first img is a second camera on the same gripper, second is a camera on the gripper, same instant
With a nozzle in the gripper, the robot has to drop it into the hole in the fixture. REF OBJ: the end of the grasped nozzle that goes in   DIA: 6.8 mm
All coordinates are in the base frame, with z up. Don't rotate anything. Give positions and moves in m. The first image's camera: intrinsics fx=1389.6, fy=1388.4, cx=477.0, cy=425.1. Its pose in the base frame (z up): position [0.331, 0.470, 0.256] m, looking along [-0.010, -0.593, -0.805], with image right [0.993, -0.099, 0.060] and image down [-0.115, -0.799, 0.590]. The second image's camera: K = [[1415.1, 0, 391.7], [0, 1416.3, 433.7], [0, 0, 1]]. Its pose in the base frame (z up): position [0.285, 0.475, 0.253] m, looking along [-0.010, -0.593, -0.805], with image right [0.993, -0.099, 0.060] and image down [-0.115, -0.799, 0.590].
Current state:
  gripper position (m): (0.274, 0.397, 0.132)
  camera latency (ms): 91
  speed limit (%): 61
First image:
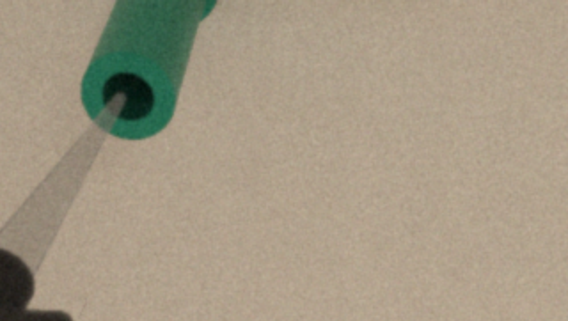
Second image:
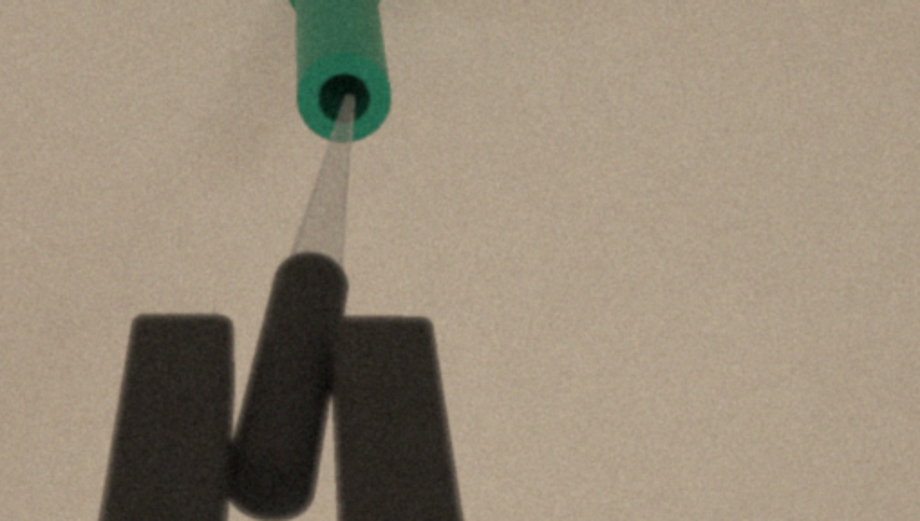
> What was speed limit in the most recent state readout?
61%
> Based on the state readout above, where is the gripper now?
(0.274, 0.397, 0.132)
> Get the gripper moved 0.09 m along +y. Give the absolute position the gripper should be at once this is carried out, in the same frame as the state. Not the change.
(0.274, 0.487, 0.132)
